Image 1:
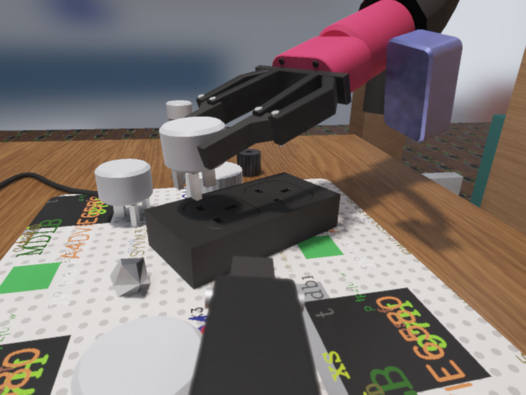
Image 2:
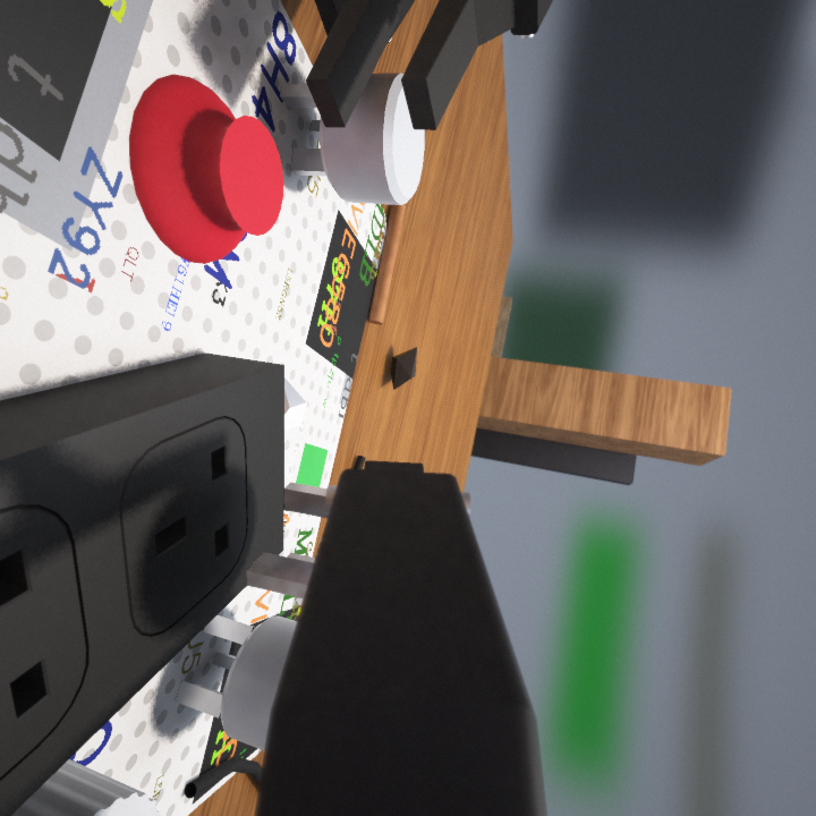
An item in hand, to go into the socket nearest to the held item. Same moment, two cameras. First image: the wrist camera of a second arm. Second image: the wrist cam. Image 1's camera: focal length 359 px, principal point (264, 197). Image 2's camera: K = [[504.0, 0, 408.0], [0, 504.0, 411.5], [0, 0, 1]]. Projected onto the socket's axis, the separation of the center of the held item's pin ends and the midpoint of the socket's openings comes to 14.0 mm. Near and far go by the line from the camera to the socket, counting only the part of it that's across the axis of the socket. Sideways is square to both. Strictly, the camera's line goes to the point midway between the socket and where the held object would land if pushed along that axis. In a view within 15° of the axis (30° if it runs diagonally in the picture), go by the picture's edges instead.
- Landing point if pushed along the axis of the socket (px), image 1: (201, 208)
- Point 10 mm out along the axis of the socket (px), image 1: (221, 196)
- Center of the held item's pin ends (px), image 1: (200, 189)
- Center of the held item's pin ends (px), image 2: (268, 550)
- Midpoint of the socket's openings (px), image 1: (221, 209)
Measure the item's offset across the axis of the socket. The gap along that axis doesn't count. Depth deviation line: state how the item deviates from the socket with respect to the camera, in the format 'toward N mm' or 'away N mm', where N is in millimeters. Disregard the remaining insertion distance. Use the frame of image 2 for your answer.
away 14 mm
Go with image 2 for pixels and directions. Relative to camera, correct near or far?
Near
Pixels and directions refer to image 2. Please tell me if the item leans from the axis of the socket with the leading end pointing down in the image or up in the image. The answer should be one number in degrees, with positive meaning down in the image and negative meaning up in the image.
2.4
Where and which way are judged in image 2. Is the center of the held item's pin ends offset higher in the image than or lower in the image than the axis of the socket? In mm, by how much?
3 mm lower
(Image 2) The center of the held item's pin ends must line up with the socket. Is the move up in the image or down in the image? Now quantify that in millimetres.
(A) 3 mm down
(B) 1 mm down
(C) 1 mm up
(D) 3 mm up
D
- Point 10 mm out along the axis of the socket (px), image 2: (231, 529)
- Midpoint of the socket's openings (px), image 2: (195, 520)
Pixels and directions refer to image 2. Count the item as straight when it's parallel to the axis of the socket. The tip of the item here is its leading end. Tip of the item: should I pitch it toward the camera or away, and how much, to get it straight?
Away, 3.5°
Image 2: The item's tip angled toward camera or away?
toward
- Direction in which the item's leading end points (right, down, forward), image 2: [-0.97, -0.14, 0.20]
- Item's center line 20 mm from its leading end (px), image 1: (196, 160)
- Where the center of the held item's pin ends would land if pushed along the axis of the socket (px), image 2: (222, 538)
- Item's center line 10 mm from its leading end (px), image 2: (305, 558)
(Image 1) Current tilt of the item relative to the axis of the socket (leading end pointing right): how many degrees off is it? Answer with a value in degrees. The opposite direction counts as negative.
3.7
